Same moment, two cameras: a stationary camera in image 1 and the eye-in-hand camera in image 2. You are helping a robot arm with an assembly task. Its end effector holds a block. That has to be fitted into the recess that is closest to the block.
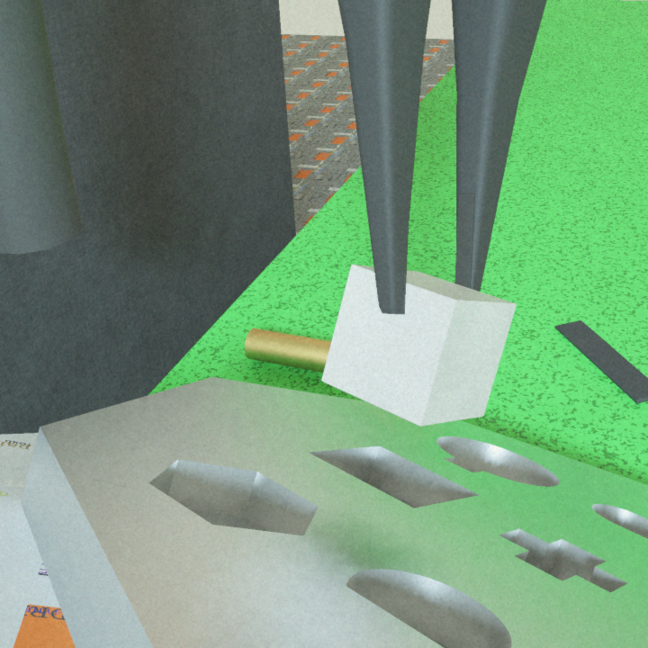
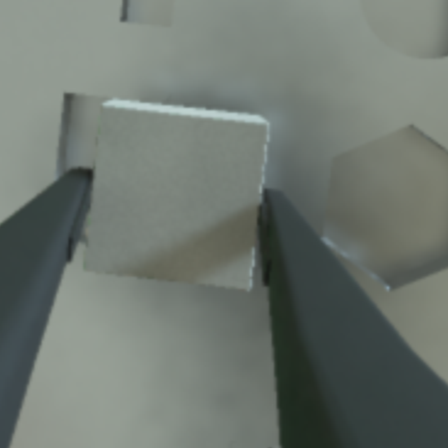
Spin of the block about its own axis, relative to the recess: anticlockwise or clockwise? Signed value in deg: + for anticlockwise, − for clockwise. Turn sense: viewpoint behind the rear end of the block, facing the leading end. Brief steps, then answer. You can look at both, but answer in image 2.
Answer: Across its leading end, its midline runs from (105, 170) to (249, 187)
Matched to the recess, that would run from (105, 170) to (249, 187)
So it's rolled about 0°
=> 0
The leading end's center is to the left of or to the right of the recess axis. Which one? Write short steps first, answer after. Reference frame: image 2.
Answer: Leading end at (177, 179), recess at (129, 174)
Gap along the axis ≈ 21.9 mm
Pushed straight in, it lands at (184, 169)
Its miss has a component of 55.4 px to the right
Scale that way ≈ 4.43 px/mm
Offset = 55.4 / 4.43 = 12.5 mm
=> right
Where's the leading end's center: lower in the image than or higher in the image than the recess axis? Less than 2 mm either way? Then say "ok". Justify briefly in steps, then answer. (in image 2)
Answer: Leading end at (177, 179), recess at (129, 174)
Gap along the axis ≈ 21.9 mm
Pushed straight in, it lands at (184, 169)
Its miss has a component of 6.3 px toward the top of the picture
Scale that way ≈ 4.43 px/mm
Offset = 6.3 / 4.43 = 1.4 mm
=> ok
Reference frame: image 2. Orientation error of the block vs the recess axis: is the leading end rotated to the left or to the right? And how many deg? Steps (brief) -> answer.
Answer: Leading end at (177, 179)
20 mm back along its center line: (176, 191)
If it were straight, that would be at (169, 190)
The difference has a component of 6.5 px to the right
At about 5.46 px/mm, that's 6.5 / 5.46 = 1.2 mm
Its rear end leans asin(1.2 / 20) = 3° that way, so its leading end points to the left
=> left, 3°
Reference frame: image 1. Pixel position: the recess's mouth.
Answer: (395, 474)
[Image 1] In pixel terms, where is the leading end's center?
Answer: (403, 399)
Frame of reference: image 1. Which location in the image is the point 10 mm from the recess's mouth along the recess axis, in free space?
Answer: (406, 438)
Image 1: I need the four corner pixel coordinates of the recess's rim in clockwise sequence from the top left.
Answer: (307, 452), (379, 446), (479, 495), (414, 508)
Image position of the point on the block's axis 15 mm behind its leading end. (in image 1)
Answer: (419, 340)
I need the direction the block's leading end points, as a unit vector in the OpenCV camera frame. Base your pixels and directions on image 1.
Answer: [-0.24, 0.95, 0.18]
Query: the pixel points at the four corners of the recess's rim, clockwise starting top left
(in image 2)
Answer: (63, 92), (211, 109), (194, 257), (48, 238)
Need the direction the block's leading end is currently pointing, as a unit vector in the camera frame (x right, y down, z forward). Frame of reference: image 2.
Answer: [0.04, -0.05, 1.00]
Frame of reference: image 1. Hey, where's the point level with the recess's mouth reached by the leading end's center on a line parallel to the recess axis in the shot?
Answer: (377, 482)
